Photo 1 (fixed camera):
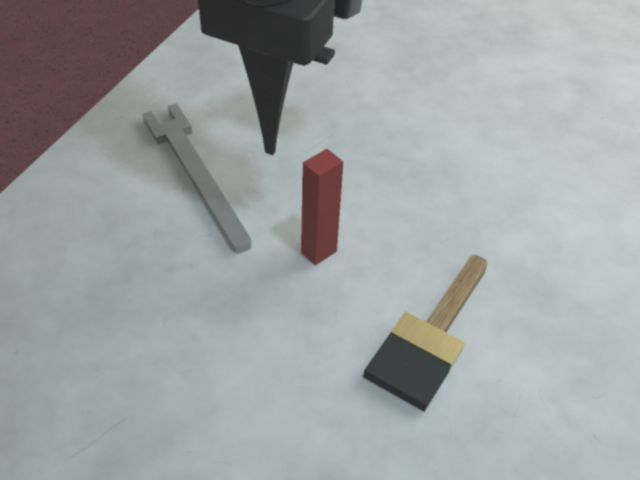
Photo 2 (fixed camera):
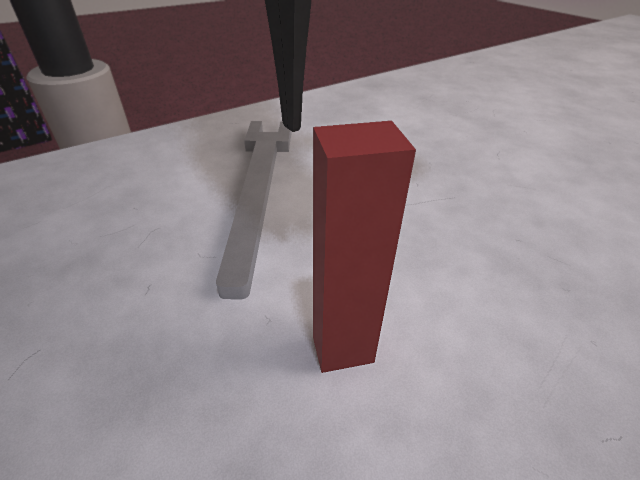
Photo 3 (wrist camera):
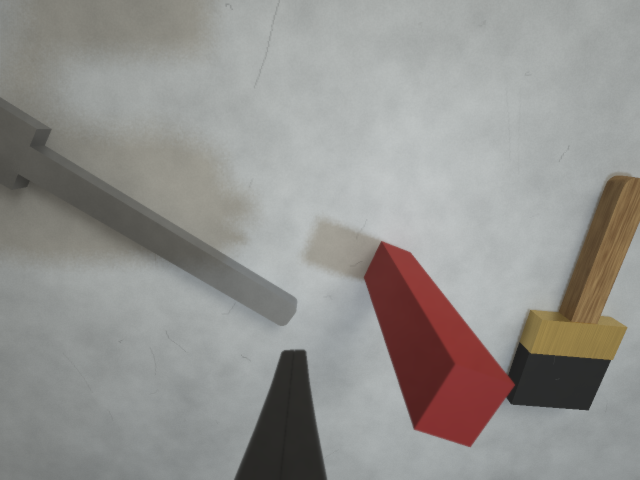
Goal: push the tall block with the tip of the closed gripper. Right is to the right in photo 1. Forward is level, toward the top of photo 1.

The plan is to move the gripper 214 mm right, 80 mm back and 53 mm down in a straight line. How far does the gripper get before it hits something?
About 40 mm
